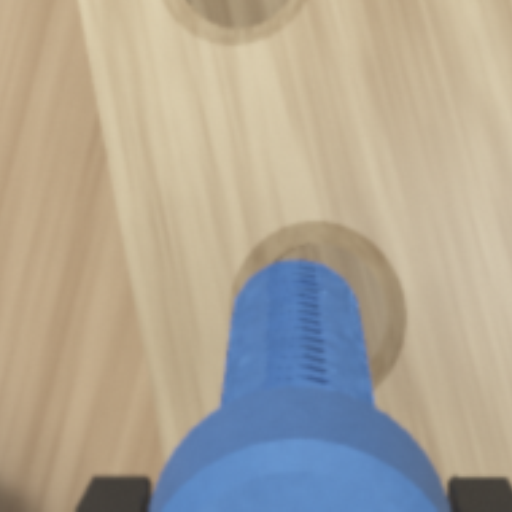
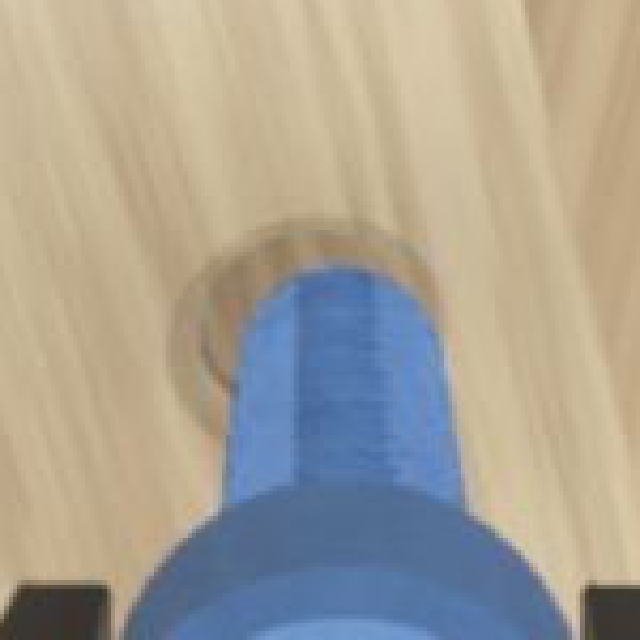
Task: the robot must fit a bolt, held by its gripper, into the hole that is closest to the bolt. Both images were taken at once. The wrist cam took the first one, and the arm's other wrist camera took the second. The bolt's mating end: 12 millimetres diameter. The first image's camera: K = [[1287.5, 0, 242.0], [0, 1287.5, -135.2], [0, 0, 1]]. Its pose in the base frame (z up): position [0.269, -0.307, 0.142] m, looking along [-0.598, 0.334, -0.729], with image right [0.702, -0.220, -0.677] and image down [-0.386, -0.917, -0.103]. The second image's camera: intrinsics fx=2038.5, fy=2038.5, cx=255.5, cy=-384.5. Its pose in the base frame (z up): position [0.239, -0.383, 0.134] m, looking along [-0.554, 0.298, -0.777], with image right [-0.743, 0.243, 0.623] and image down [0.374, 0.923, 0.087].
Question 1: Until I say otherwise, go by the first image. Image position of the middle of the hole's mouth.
[316, 313]
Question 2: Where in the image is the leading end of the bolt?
[296, 322]
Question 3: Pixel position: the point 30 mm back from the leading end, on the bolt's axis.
[298, 476]
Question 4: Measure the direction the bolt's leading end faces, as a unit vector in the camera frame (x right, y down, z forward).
[0.04, 0.01, 1.00]
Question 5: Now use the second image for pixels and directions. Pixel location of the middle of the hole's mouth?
[308, 341]
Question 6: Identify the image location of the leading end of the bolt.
[341, 364]
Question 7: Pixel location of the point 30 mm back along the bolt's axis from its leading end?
[345, 618]
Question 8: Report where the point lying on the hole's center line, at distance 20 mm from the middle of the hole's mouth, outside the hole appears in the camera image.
[371, 590]
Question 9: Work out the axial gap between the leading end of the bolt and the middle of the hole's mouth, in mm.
3 mm
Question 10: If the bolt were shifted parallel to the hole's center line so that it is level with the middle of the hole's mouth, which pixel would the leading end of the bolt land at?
[331, 329]
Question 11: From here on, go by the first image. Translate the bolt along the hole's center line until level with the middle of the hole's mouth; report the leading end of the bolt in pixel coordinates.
[301, 320]
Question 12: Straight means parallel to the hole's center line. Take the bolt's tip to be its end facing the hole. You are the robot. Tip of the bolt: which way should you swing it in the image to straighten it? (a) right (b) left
a
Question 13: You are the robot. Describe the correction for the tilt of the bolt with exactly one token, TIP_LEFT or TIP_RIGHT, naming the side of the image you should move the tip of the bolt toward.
TIP_RIGHT
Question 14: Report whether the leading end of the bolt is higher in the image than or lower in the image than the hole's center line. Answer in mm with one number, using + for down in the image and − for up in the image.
1
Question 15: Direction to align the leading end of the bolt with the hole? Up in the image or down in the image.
up
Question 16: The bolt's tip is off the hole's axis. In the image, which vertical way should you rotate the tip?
Down
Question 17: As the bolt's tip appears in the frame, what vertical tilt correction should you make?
Tip tilted down
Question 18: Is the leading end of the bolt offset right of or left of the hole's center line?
left
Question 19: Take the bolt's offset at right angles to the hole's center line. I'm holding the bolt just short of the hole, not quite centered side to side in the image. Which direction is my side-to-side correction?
Rightward.
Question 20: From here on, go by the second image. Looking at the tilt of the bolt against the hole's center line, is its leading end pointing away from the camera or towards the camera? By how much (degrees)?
away, 18.4°
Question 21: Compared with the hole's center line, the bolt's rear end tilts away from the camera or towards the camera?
towards
